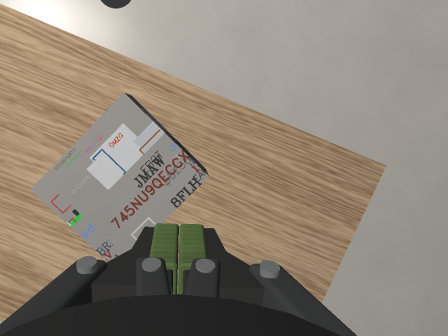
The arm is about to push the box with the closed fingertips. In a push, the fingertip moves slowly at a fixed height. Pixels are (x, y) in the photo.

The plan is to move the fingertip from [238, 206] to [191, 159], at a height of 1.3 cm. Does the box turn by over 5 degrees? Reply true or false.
true
